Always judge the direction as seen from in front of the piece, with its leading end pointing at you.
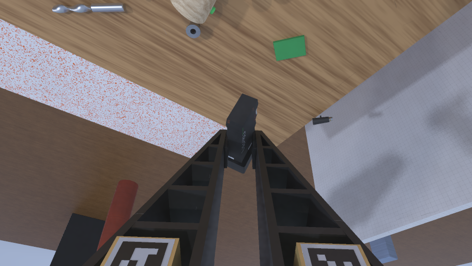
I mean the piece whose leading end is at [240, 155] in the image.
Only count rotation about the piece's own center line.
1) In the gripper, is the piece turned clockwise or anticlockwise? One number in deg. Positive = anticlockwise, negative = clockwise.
25
